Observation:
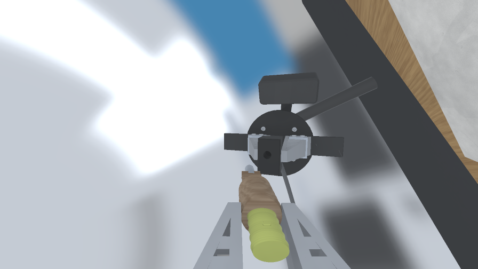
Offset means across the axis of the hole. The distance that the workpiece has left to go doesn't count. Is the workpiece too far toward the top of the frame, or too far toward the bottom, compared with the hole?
Too far toward the bottom
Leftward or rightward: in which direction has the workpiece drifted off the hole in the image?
Leftward
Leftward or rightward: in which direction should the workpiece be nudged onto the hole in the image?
Rightward
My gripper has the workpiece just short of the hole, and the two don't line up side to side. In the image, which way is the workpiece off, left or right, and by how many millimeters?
Left, 7.8 mm
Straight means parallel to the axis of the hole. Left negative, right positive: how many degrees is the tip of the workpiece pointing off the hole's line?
-19°
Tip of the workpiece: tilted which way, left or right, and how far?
19° to the left
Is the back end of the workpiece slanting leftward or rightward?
It slants rightward.
